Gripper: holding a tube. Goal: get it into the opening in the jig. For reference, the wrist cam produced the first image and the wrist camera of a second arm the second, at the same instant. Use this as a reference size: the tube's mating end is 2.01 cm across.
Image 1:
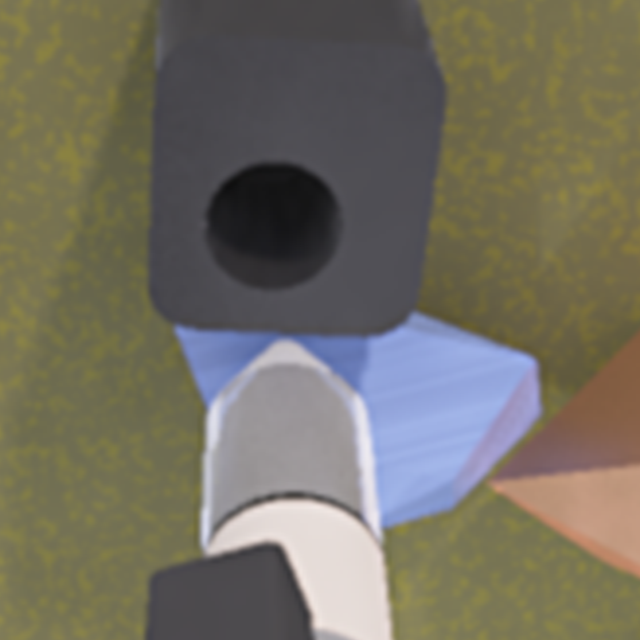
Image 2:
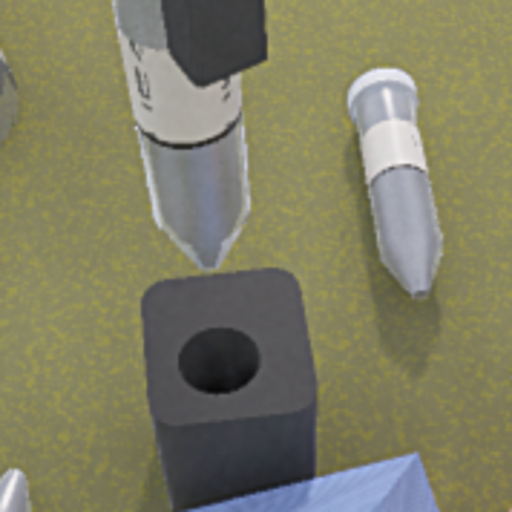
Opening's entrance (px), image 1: (273, 227)
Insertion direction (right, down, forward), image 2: [0.04, 0.54, 0.84]
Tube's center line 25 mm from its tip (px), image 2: (198, 184)
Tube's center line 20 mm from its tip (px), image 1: (287, 441)
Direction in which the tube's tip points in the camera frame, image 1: [0.01, -0.63, 0.78]
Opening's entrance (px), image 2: (219, 360)
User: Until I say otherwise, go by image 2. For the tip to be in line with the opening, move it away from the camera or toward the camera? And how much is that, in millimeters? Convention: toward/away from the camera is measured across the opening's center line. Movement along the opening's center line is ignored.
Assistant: 0.9 mm away
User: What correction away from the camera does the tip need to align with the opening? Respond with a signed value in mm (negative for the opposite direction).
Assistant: 0.9
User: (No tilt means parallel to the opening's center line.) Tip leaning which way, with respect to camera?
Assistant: Away from the camera.
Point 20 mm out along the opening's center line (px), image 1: (278, 288)
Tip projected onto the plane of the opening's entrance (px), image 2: (220, 363)
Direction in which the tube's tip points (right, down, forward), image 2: [0.06, 0.52, 0.86]
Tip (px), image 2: (209, 262)
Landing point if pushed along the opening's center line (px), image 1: (275, 233)
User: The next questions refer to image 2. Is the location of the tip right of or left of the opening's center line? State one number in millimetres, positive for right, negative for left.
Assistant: 0.4
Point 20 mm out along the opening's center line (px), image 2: (213, 310)
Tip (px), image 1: (285, 357)
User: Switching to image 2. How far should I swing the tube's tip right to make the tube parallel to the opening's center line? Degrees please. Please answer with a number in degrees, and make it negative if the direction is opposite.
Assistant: -1
